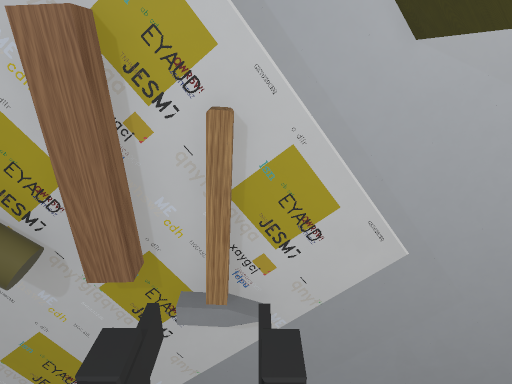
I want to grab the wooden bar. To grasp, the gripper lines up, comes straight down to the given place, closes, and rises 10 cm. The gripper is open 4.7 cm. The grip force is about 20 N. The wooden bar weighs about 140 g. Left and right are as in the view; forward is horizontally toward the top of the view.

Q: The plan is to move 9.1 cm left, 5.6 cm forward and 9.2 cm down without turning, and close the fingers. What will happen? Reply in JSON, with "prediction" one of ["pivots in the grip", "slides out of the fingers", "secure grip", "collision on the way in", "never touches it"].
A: {"prediction": "never touches it"}

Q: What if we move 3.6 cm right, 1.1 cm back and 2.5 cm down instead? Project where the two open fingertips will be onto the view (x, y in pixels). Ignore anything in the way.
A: [239, 300] and [321, 300]

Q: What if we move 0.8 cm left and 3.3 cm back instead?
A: [155, 366] and [243, 366]

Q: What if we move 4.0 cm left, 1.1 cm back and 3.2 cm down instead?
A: [112, 291] and [191, 291]

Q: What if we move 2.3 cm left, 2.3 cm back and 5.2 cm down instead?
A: [153, 286] and [223, 286]

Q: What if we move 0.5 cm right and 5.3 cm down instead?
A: [192, 256] and [265, 256]

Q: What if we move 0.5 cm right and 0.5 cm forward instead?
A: [172, 310] and [269, 310]

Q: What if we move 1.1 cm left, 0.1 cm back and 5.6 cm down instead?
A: [168, 254] and [240, 255]
